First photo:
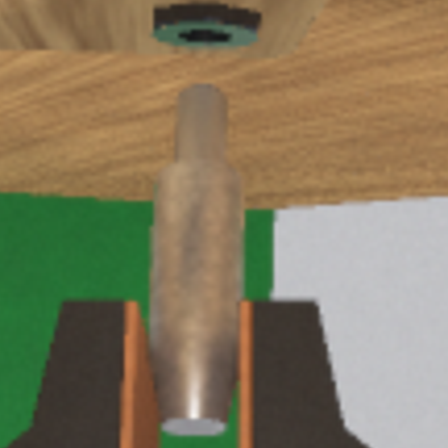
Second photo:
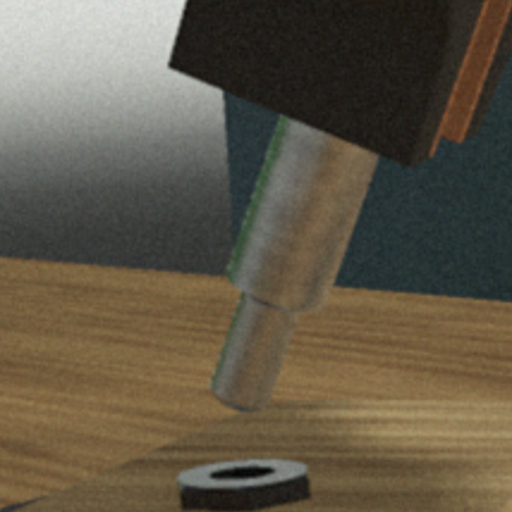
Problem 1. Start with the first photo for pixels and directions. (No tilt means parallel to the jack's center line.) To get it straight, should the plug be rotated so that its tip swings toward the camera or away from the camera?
Toward the camera
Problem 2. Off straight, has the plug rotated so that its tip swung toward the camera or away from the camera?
Away from the camera
